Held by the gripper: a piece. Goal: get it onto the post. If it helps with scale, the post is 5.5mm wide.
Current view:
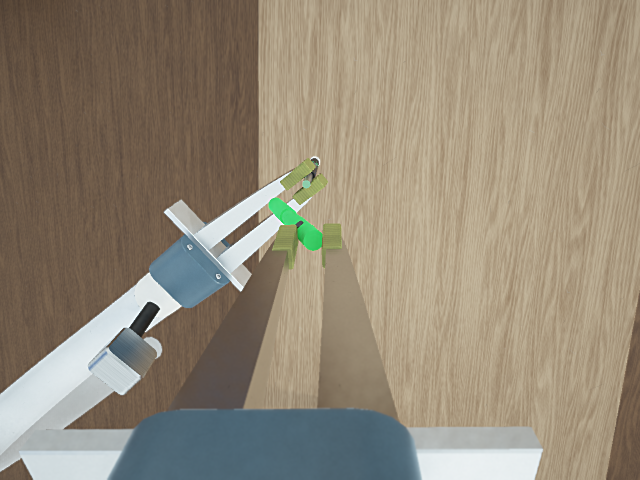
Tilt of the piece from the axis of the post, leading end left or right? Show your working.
Leading end at (275, 204)
50 mm back along its center line: (292, 220)
If it were straight, that would be at (262, 225)
The difference has a component of 29.2 px right
At about 1.76 px/mm, that's 29.2 / 1.76 = 16.6 mm
Its tail end leans asin(16.6 / 50) = 19° that way, so its leading end points left
Final answer: left
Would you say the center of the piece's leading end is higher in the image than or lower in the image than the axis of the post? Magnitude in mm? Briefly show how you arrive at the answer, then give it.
Leading end at (275, 204), post at (306, 184)
Gap along the axis ≈ 1.8 mm
Pushed straight on, it lands at (275, 204)
Its miss has a component of 20.2 px down in the image
Scale that way ≈ 1.45 px/mm
Offset = 20.2 / 1.45 = 13.9 mm
Final answer: lower, 13.9 mm
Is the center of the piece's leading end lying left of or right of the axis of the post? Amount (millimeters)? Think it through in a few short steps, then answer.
Leading end at (275, 204), post at (306, 184)
Gap along the axis ≈ 1.8 mm
Pushed straight on, it lands at (275, 204)
Its miss has a component of 30.8 px left
Scale that way ≈ 1.47 px/mm
Offset = 30.8 / 1.47 = 21.0 mm
Final answer: left, 21.0 mm
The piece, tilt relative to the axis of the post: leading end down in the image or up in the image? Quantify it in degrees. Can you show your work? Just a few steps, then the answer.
Leading end at (275, 204)
50 mm back along its center line: (292, 220)
If it were straight, that would be at (262, 225)
The difference has a component of 4.1 px up in the image
At about 1.7 px/mm, that's 4.1 / 1.7 = 2.4 mm
Its tail end leans asin(2.4 / 50) = 3° that way, so its leading end points down in the image
Final answer: down, 3 degrees
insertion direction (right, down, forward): [0.04, -0.32, 0.95]
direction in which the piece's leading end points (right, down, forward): [-0.30, -0.26, 0.92]
